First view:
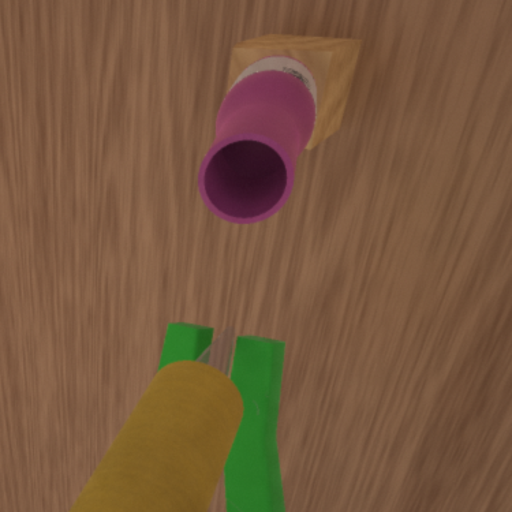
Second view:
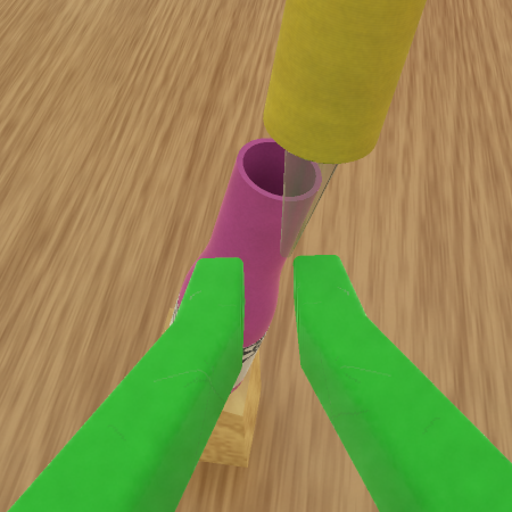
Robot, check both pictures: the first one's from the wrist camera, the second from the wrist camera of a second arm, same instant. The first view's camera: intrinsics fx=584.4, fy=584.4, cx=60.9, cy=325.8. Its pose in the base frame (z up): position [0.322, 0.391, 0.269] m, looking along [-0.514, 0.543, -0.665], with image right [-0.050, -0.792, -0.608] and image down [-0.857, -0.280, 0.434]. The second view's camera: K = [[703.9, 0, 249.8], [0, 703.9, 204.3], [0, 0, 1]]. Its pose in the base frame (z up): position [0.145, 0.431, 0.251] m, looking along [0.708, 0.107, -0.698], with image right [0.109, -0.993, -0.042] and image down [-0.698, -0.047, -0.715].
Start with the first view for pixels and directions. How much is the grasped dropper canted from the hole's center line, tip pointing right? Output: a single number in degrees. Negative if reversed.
6
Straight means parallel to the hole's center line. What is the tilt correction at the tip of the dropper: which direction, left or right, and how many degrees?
Left, 6°
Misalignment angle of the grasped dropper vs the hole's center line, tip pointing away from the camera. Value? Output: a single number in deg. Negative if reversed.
2
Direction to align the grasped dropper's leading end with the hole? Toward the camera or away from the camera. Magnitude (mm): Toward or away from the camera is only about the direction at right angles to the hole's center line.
toward, 36 mm
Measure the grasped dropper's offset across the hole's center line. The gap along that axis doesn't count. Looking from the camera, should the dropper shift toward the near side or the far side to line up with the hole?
Near side
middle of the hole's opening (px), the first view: (244, 180)
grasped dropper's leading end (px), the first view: (230, 330)
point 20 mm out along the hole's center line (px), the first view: (234, 209)
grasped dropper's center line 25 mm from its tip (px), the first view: (205, 380)
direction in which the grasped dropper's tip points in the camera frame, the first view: [0.45, -0.45, 0.77]
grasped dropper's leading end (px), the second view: (285, 253)
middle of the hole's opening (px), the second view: (279, 168)
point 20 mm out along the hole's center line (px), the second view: (303, 108)
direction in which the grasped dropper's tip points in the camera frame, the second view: [-0.15, 0.71, 0.69]
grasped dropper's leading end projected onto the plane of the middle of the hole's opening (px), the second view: (272, 282)
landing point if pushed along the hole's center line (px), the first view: (235, 310)
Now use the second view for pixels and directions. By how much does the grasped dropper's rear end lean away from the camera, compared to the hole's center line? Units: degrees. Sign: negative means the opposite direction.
1
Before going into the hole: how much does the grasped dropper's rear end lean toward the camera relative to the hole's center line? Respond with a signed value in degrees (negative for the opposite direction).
-1
